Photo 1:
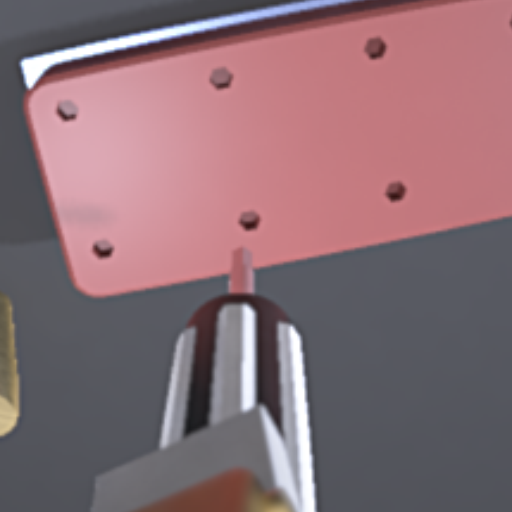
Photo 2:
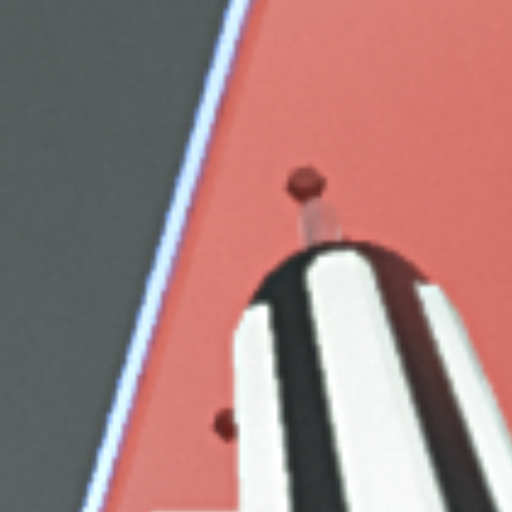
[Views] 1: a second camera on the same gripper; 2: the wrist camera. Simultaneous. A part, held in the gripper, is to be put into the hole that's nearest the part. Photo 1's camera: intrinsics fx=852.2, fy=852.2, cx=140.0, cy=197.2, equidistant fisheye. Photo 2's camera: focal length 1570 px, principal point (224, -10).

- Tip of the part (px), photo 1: (241, 256)
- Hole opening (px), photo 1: (249, 220)
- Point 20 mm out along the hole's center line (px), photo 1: (256, 253)
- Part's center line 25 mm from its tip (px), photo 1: (240, 306)
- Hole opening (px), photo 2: (305, 184)
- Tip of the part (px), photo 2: (316, 216)
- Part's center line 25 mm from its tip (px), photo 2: (332, 287)
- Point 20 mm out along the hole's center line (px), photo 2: (310, 240)
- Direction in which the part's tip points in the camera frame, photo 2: [-0.01, -0.17, 0.99]
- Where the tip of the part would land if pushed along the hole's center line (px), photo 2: (311, 162)
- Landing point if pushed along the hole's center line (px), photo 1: (236, 223)
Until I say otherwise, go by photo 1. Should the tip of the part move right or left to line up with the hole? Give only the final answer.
Right
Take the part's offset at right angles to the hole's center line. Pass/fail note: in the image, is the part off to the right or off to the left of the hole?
Off to the left
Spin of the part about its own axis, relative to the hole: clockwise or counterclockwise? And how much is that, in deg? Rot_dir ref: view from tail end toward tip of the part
Unclear from this view: probably between 9.0° counterclockwise and 39.0° counterclockwise. I'd look again from closer, or from another side.
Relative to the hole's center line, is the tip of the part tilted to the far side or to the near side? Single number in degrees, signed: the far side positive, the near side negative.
0.9
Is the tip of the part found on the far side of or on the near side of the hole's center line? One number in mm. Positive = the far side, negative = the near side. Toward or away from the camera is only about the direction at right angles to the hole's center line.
0.1
